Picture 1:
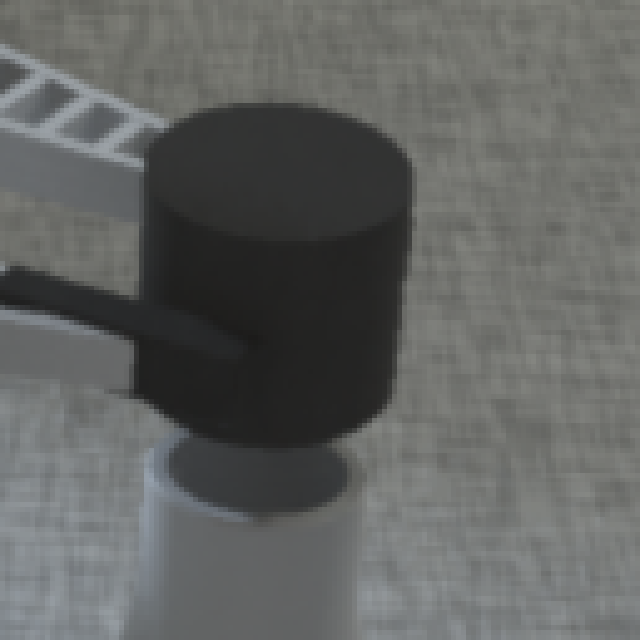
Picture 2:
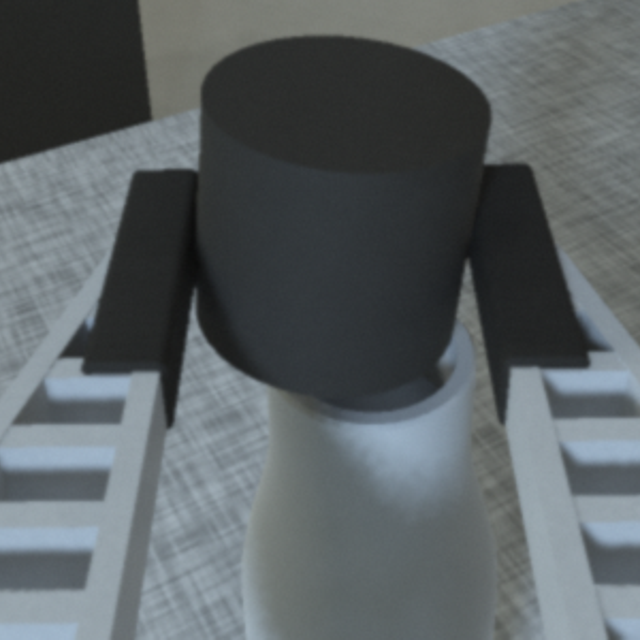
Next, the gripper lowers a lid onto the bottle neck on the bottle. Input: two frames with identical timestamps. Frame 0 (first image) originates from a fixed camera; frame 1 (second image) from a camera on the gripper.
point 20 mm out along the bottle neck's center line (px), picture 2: (371, 216)
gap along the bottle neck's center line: 9.0 mm
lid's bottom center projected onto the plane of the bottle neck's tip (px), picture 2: (326, 364)
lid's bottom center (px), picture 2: (324, 307)
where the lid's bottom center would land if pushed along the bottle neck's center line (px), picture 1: (258, 442)
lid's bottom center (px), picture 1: (264, 375)
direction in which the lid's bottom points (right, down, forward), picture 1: [-0.05, 0.82, 0.58]

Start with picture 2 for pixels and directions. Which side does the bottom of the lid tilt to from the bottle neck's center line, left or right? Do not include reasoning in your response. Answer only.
left

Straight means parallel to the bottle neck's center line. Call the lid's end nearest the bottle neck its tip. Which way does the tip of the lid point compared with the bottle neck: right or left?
Left

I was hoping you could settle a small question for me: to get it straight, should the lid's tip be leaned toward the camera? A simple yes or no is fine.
No

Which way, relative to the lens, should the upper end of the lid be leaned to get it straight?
Toward the lens
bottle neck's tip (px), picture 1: (258, 468)
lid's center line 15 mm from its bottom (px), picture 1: (272, 267)
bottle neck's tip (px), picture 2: (370, 347)
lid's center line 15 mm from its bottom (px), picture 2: (335, 200)

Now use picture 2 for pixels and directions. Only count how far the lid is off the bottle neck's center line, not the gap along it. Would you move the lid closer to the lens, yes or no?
No

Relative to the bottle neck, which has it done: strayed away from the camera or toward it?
toward
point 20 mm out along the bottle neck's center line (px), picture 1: (271, 316)
